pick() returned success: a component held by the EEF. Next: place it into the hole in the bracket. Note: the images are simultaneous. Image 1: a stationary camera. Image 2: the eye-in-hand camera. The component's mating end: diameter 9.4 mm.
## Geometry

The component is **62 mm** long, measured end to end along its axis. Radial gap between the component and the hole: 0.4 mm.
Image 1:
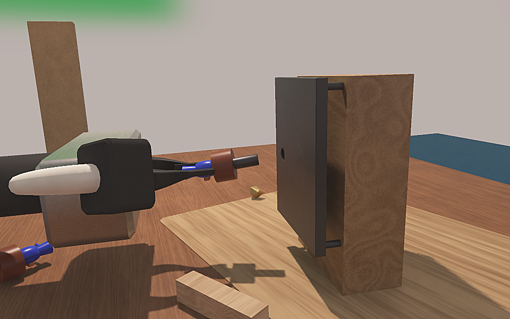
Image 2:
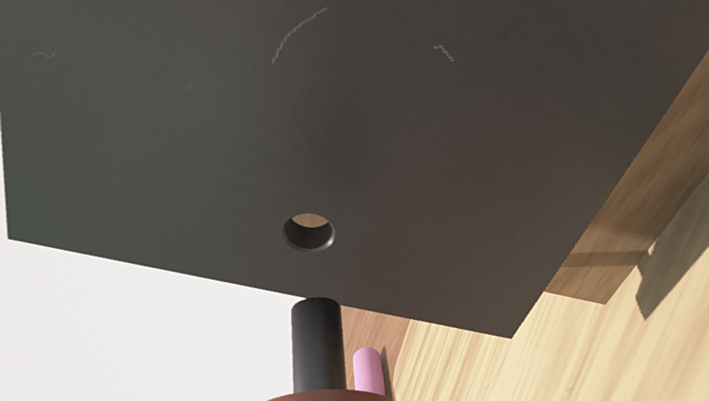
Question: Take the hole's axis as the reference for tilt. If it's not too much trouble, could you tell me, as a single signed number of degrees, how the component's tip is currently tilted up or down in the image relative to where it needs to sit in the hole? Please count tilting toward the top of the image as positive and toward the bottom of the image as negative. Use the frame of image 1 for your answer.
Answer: +6.1°
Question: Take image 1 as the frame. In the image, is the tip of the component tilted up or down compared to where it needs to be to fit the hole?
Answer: up
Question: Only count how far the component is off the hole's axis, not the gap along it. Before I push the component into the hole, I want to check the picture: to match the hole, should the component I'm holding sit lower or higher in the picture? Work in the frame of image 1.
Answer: higher
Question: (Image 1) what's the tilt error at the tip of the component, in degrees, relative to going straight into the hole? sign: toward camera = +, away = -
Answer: +15.8°
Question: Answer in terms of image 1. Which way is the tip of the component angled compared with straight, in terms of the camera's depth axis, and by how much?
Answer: Toward the camera, 15.8°
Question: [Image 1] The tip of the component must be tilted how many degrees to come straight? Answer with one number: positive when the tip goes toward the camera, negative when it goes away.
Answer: -15.8°
